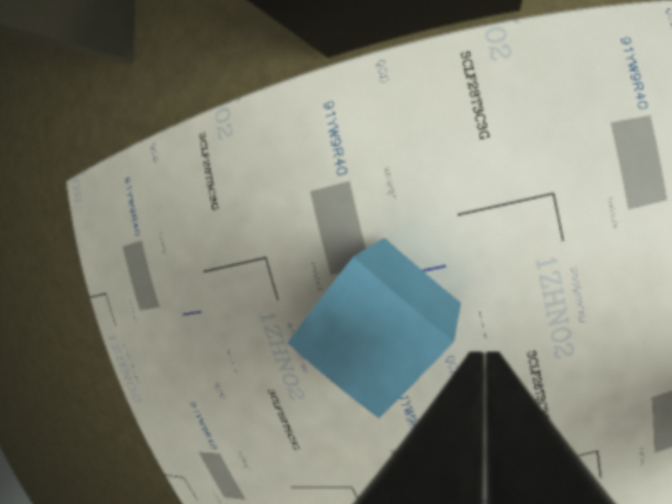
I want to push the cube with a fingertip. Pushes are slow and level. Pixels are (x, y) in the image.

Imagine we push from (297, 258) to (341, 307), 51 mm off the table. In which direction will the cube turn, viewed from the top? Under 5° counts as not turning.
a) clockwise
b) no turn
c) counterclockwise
b
